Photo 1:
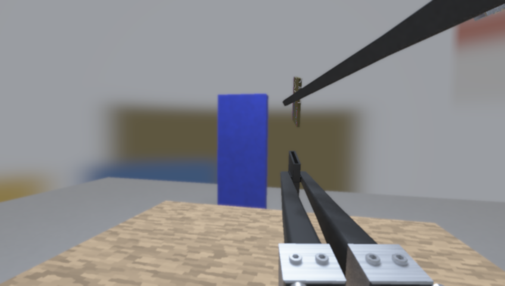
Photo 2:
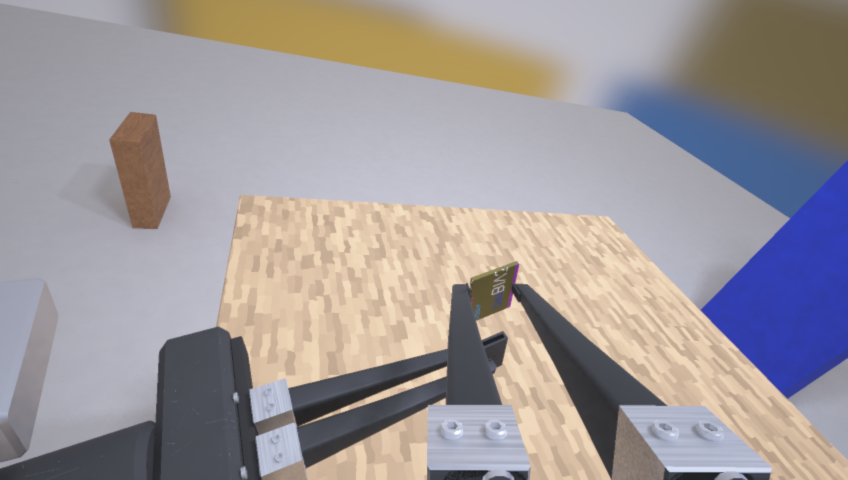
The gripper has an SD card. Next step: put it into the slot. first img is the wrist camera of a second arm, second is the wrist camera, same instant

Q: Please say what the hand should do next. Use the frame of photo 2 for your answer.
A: It's lined up and straight, so guide it straight in.

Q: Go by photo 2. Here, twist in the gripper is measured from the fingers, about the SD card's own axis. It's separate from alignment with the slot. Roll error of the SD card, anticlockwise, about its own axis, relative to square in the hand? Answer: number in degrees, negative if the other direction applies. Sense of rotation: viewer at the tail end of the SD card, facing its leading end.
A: +25.2

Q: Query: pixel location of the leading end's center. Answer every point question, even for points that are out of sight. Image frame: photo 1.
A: (295, 123)

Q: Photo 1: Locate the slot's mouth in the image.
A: (294, 157)

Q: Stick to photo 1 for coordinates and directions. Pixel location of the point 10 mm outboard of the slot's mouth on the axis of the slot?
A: (294, 144)

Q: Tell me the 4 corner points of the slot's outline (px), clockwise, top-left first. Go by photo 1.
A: (290, 151), (293, 151), (298, 163), (295, 163)

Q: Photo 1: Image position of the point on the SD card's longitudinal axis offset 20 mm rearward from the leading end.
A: (296, 95)

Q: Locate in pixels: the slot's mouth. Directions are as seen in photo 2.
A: (484, 343)

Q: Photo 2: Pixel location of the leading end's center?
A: (488, 314)

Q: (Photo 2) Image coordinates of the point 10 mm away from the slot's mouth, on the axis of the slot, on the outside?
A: (486, 333)

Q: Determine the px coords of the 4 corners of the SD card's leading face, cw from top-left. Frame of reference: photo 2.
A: (466, 321), (508, 304), (510, 307), (468, 324)

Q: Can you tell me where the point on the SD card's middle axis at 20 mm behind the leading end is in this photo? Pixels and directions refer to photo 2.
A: (492, 287)

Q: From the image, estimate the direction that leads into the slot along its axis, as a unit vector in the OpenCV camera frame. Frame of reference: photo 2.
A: [0.02, 0.73, 0.68]

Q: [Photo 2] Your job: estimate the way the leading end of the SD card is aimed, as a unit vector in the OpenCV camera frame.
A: [0.02, 0.73, 0.68]

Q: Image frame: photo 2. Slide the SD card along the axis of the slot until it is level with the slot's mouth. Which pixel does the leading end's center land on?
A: (484, 343)

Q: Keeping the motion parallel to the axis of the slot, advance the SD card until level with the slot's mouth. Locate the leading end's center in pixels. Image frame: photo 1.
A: (294, 156)

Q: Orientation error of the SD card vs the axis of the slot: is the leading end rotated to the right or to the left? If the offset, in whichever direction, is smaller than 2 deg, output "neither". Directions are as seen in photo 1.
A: neither
